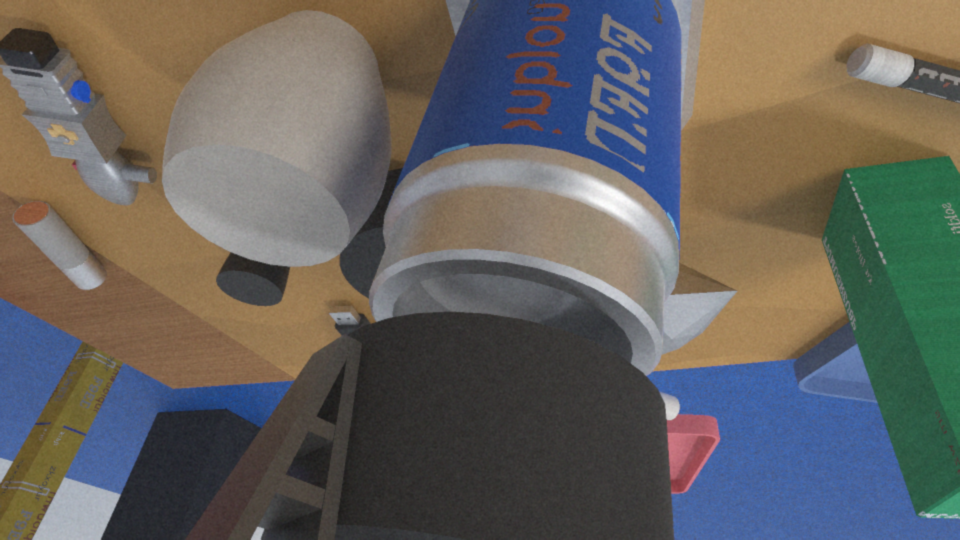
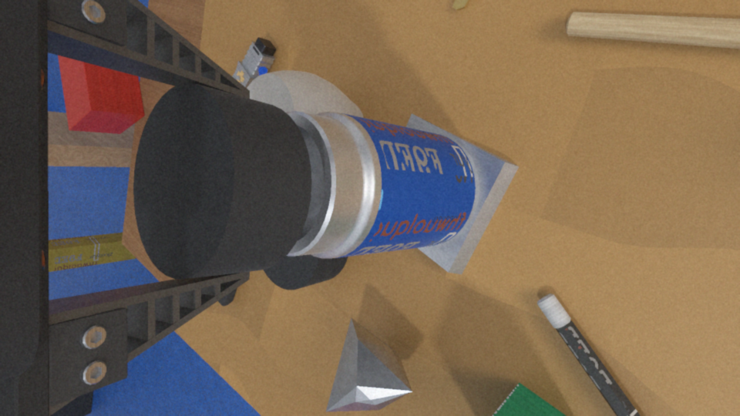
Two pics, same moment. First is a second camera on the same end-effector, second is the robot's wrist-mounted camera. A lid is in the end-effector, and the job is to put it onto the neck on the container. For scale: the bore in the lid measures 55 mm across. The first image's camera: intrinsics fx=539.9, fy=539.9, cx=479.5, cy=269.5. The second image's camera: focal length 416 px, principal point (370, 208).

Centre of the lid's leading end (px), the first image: (491, 407)
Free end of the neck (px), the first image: (508, 342)
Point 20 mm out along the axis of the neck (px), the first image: (486, 450)
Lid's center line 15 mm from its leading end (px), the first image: (477, 494)
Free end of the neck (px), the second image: (285, 183)
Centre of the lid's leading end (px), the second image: (253, 187)
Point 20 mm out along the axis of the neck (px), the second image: (235, 181)
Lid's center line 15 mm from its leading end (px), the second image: (215, 184)
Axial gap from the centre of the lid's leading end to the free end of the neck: 12 mm
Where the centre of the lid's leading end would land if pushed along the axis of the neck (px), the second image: (281, 188)
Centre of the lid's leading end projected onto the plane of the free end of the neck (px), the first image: (503, 348)

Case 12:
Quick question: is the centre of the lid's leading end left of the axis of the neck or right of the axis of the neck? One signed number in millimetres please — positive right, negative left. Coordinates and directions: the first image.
-1

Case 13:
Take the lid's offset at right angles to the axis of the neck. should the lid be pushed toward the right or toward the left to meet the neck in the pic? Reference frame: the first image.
toward the right

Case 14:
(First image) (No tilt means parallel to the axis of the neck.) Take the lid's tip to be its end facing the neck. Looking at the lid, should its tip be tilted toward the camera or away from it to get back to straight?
toward

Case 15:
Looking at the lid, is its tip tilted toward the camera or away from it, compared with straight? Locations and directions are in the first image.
away

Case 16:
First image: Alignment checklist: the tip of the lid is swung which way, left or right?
left

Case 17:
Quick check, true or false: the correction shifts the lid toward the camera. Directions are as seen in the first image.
True

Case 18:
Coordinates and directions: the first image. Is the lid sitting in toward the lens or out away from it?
out

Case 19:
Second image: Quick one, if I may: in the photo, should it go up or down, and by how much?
Up, 2 mm

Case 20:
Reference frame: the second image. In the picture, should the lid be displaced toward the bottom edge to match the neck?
No
